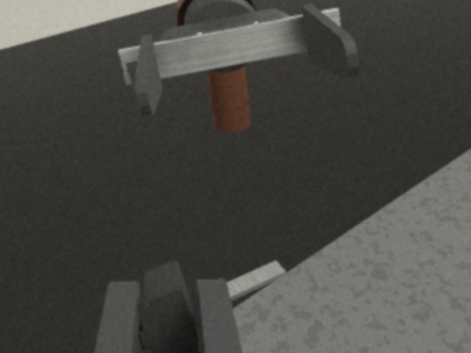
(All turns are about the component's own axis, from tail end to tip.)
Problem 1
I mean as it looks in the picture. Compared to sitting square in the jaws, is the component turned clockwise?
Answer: No
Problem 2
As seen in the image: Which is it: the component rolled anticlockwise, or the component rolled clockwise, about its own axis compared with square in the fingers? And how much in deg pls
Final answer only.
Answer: Anticlockwise, 18.2°
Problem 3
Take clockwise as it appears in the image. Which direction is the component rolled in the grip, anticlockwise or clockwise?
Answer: Anticlockwise
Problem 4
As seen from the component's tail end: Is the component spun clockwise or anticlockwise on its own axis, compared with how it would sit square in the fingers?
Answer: Anticlockwise
